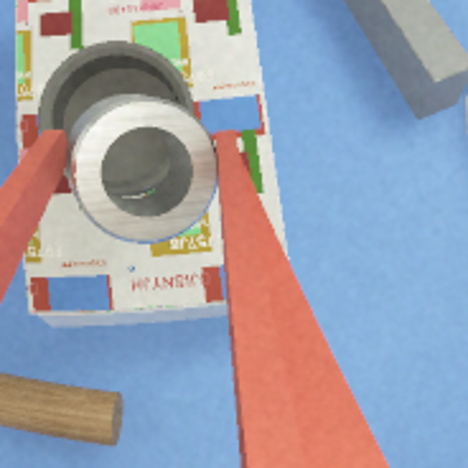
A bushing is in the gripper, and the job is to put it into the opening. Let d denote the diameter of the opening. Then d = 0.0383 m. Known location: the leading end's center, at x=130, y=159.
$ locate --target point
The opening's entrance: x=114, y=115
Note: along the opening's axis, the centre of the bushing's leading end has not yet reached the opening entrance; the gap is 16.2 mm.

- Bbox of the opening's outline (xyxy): [50, 53, 180, 180]
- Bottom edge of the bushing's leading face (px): x=125, y=222
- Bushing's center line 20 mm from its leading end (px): x=145, y=170
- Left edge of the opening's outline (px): x=50, y=112
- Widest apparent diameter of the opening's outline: 130 px
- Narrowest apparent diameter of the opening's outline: 127 px
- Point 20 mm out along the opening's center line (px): x=104, y=101
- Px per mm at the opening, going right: 3.4
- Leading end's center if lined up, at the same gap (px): x=106, y=104
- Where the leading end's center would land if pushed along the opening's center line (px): x=137, y=166

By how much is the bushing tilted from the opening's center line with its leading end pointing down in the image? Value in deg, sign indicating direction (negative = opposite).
-14

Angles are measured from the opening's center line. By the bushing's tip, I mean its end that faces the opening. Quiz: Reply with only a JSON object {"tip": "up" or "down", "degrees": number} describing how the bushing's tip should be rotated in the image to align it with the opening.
{"tip": "down", "degrees": 14}

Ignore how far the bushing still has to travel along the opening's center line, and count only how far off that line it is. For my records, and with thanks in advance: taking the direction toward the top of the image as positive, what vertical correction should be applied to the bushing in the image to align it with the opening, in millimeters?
+14.5 mm
